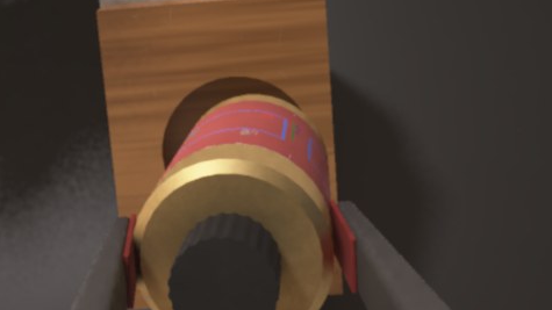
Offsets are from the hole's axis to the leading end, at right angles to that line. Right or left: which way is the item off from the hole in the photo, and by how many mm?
Right, 3.8 mm
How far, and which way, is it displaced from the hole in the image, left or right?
3.8 mm right
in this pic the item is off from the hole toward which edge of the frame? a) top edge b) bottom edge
a
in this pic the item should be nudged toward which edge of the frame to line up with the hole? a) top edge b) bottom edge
b
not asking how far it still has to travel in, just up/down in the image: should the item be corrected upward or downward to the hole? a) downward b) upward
a
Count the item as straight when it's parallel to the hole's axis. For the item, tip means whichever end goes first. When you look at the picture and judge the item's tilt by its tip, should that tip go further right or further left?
The tip should go further left.
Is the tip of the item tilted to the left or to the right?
The tip is tilted to the right.
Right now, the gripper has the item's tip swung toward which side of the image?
Right
